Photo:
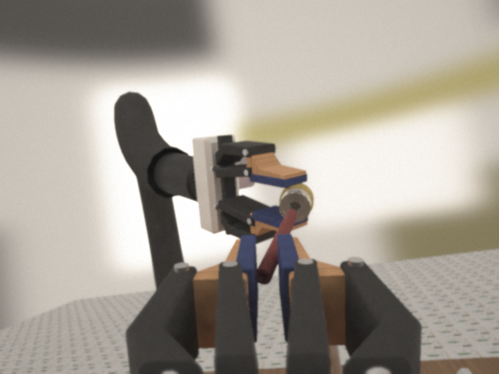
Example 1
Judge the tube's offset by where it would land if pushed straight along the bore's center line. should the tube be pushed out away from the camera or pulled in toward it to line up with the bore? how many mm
pushed out away from the camera, 1.7 mm

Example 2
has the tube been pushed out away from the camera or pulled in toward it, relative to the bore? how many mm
pulled in toward the camera, 1.7 mm

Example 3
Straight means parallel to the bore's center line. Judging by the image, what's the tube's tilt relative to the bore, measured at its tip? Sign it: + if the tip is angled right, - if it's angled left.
3.3°

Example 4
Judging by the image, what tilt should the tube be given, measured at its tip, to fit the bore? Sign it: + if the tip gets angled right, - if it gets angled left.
-3.3°

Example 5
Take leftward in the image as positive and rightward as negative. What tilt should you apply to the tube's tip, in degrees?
3.3°
